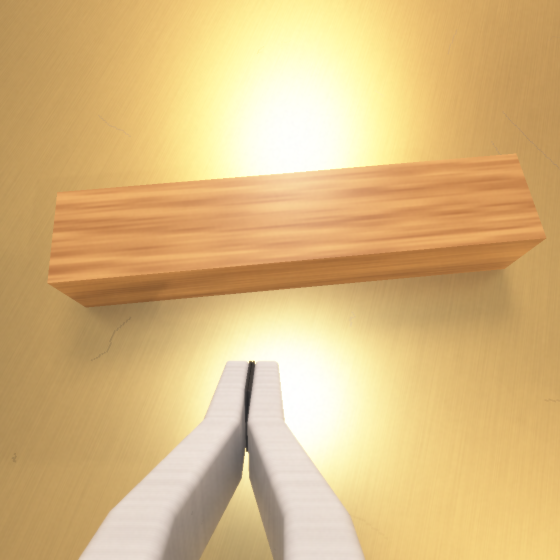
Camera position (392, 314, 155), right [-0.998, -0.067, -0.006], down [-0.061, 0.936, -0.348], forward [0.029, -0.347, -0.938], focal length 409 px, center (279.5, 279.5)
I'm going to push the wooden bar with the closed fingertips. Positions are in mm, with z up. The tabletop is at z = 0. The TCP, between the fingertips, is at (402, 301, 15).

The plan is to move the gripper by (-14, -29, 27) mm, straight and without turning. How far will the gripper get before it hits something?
All the way

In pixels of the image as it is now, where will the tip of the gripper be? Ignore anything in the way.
(302, 281)

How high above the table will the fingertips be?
42 mm

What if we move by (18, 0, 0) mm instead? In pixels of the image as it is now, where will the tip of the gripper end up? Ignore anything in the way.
(199, 385)

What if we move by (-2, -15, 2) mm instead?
(263, 343)
